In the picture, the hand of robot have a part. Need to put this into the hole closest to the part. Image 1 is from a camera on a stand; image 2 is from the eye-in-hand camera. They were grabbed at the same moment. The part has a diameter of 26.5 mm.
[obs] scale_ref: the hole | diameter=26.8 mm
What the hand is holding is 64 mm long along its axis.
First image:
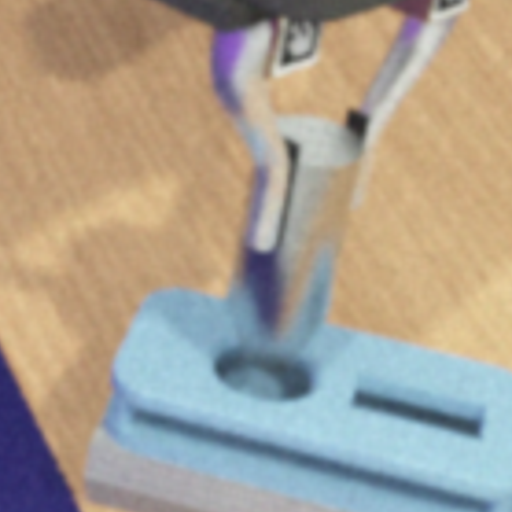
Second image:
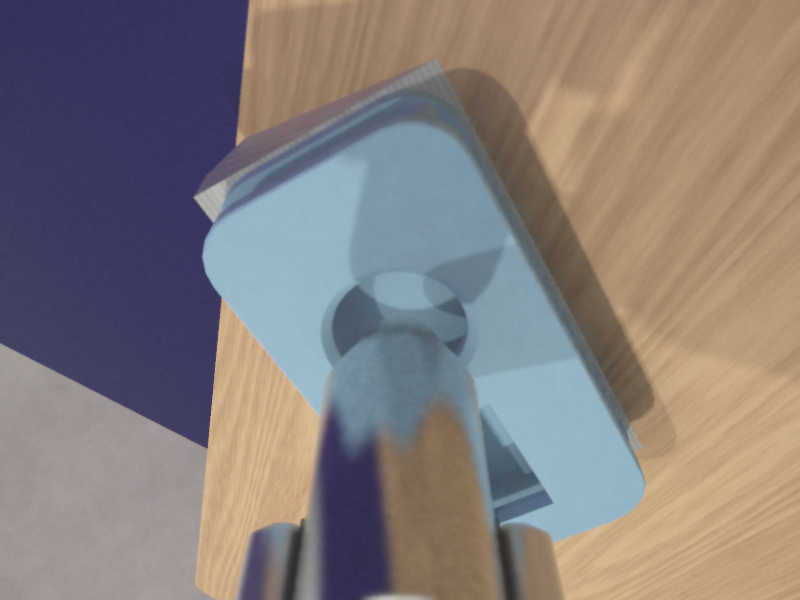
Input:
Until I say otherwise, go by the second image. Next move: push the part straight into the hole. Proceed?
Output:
Yes. It's lined up and straight, so slide it straight in.
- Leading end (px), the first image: (267, 355)
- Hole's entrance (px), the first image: (265, 366)
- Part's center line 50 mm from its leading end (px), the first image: (300, 189)
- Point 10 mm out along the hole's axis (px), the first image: (271, 335)
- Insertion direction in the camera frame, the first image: [-0.10, 0.87, 0.48]
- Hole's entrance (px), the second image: (399, 336)
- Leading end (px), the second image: (399, 347)
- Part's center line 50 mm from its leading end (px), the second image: (399, 567)
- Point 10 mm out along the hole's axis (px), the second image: (399, 367)
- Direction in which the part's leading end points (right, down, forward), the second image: [0.00, -0.53, 0.85]
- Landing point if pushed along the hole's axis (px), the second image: (399, 336)
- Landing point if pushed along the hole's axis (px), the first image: (265, 366)
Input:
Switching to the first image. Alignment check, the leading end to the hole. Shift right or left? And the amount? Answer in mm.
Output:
0.0 mm
